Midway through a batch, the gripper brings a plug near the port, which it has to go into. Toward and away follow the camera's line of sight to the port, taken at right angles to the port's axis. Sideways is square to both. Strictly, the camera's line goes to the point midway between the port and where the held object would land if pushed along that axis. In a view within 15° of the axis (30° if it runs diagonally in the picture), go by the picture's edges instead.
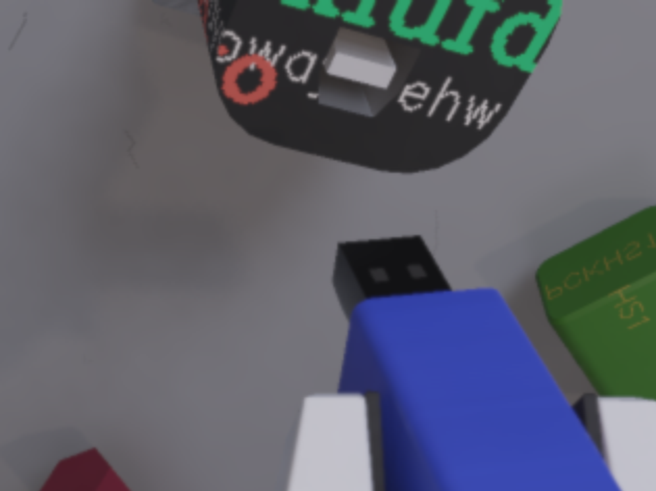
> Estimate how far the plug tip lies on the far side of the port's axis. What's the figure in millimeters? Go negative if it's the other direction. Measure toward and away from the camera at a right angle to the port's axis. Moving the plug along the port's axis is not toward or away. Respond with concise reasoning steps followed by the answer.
Tip at (372, 269), port at (363, 75)
Gap along the axis ≈ 15.3 mm
Pushed straight in, it lands at (342, 176)
Its miss has a component of 85.7 px away from the camera
Scale that way ≈ 8.37 px/mm
Offset = 85.7 / 8.37 = 10.2 mm
Answer: 10.2
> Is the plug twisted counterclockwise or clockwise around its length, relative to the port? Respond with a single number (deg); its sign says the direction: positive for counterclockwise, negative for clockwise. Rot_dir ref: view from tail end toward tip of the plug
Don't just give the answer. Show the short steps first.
Across its tip, its midline runs from (332, 273) to (412, 265)
Matched to the port, that would run from (335, 263) to (409, 275)
So it's rolled about 17° counterclockwise
Answer: 17
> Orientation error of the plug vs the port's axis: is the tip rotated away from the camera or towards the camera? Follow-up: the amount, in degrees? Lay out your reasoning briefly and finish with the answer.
Tip at (372, 269)
20 mm back along its center line: (444, 408)
If it were straight, that would be at (420, 418)
The difference has a component of 0.8 px towards the camera
At about 7.89 px/mm, that's 0.8 / 7.89 = 0.1 mm
Its tail end leans asin(0.1 / 20) = 0° that way
Answer: 0°
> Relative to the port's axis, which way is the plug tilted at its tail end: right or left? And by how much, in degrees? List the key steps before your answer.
Tip at (372, 269)
20 mm back along its center line: (444, 408)
If it were straight, that would be at (420, 418)
The difference has a component of 26.0 px right
At about 12.21 px/mm, that's 26.0 / 12.21 = 2.1 mm
Its tail end leans asin(2.1 / 20) = 6° that way, so its tip points left
Answer: 6° right
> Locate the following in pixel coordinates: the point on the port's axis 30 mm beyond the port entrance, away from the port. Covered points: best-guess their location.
(436, 272)
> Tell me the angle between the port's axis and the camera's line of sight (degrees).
33
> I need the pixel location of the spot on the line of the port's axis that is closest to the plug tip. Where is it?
(397, 166)
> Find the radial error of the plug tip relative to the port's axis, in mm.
11.4
